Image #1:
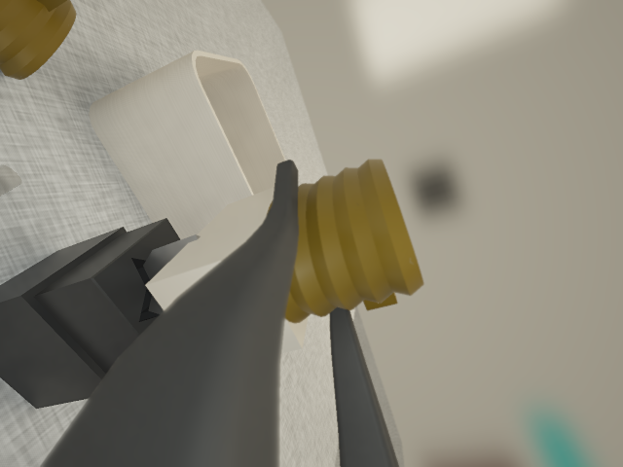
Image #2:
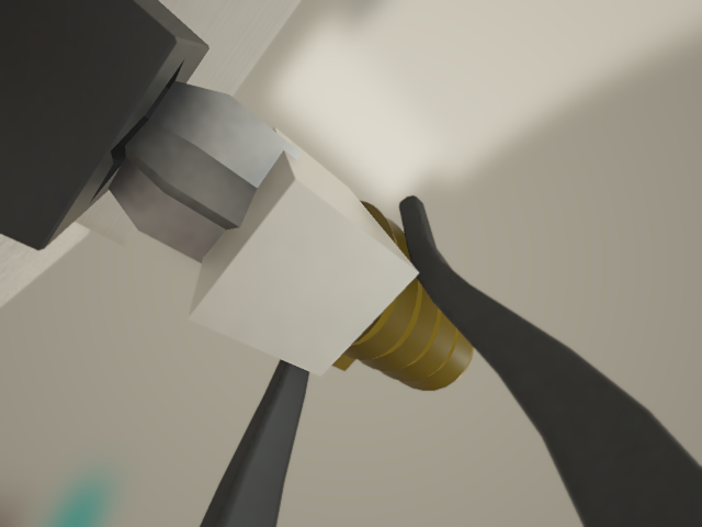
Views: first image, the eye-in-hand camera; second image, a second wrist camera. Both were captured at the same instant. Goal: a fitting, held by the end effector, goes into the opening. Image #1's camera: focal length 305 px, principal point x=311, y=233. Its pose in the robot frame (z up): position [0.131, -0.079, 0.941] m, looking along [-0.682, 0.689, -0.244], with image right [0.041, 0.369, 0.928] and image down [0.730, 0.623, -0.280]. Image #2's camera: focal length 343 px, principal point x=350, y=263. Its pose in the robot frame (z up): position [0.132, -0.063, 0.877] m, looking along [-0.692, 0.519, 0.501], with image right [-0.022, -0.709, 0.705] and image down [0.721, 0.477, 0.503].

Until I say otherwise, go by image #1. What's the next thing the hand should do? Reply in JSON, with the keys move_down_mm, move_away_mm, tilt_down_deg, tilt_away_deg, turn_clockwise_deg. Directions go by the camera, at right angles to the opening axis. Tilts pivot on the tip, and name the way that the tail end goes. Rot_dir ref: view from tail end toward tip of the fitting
{"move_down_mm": 0.0, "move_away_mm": 0.1, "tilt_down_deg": 1, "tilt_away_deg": 1, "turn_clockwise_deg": -1}
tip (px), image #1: x=169, y=287
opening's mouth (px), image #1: x=168, y=287
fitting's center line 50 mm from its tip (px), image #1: x=312, y=242
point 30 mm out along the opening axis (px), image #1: x=249, y=263
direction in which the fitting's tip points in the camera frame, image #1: [-0.92, 0.30, 0.26]
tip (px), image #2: x=145, y=133
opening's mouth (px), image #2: x=141, y=130
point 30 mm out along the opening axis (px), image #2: x=281, y=226
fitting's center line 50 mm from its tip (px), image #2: x=352, y=270
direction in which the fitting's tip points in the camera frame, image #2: [-0.72, -0.49, -0.49]
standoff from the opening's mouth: 1 mm
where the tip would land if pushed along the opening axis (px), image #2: x=141, y=130
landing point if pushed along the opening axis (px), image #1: x=167, y=287
